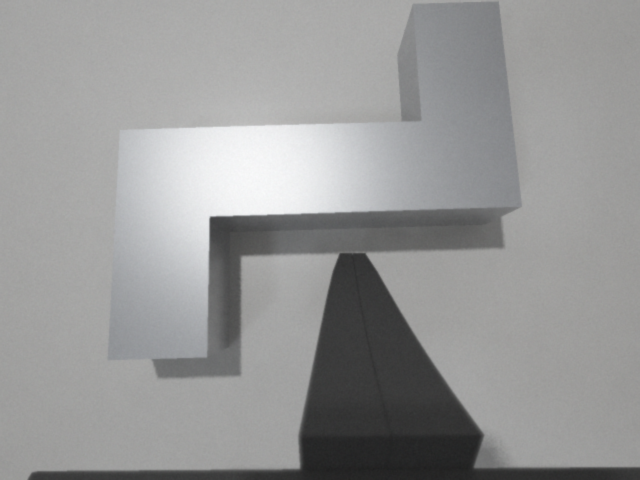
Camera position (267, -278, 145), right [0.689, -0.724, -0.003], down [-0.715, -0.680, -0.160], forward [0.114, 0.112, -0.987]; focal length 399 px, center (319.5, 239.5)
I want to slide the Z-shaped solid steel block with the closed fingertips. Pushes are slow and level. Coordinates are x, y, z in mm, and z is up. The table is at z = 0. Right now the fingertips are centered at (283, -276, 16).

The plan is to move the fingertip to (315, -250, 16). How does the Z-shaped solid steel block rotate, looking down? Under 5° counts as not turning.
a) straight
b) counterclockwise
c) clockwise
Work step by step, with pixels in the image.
The push goes from (351, 265) to (357, 146).
In the image, it goes mostly up.
The center of mass is at (317, 181).
The push's line passes right of the center of mass.
Pushing up, right of the center of mass, turns it counterclockwise.
Answer: b

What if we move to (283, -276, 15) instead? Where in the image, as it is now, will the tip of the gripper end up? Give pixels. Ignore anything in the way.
(351, 265)
